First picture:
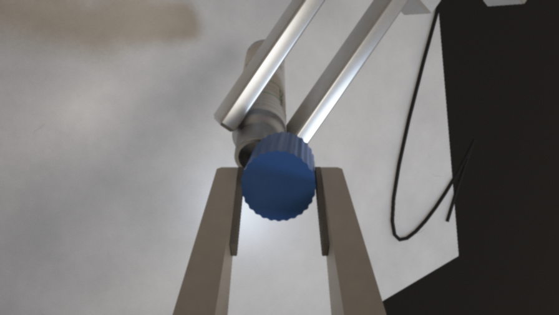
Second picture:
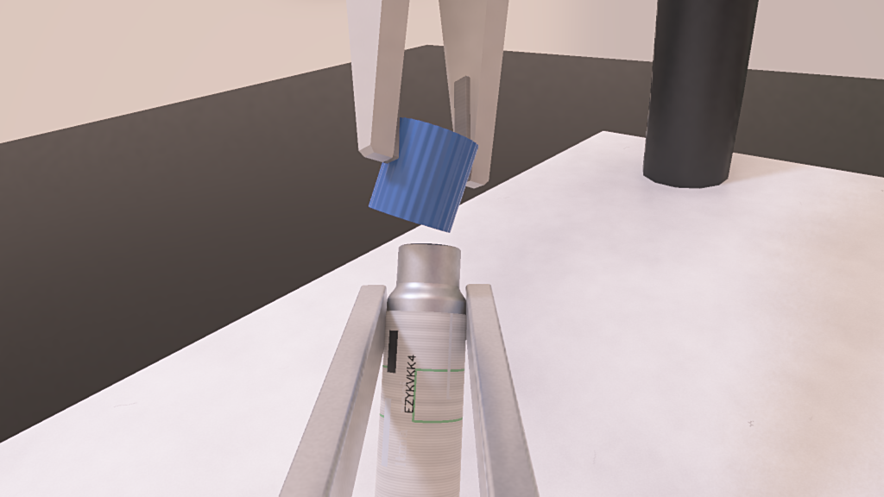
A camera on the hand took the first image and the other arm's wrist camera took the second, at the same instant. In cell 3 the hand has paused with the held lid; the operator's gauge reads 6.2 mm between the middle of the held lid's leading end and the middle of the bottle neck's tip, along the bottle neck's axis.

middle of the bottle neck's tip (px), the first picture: (257, 158)
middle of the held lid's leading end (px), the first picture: (282, 162)
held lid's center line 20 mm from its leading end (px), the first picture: (278, 182)
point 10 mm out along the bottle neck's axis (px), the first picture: (256, 174)
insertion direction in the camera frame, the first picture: [0.00, -0.59, 0.81]
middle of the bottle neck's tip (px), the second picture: (429, 248)
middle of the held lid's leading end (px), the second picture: (409, 219)
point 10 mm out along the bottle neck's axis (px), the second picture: (431, 213)
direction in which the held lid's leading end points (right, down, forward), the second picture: [-0.31, 0.95, 0.06]
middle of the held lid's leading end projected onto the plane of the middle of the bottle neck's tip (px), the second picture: (408, 242)
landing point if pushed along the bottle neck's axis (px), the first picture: (282, 152)
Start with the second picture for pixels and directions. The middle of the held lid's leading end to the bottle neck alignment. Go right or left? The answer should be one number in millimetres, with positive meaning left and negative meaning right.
-5.9
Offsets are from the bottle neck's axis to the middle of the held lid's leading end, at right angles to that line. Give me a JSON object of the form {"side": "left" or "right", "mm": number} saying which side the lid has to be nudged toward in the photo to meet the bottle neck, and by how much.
{"side": "right", "mm": 5.9}
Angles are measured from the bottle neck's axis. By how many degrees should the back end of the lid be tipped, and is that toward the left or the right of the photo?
15°, toward the left.
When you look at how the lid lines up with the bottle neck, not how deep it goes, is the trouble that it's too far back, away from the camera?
No
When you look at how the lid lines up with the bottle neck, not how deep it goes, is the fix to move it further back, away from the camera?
Yes
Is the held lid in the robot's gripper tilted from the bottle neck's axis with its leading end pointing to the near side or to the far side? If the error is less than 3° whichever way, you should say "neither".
far side
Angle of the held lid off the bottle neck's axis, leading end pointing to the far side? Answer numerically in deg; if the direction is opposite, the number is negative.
13
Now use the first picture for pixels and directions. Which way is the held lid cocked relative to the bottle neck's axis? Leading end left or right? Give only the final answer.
right
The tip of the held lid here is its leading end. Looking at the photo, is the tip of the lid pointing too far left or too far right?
It's pointing too far right.
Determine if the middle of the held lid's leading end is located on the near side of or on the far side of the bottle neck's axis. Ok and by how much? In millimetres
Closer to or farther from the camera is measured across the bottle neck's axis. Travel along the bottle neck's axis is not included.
near side, 2.8 mm
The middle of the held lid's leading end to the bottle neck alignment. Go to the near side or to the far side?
far side
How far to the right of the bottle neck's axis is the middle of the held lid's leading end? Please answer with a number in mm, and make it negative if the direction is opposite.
9.3
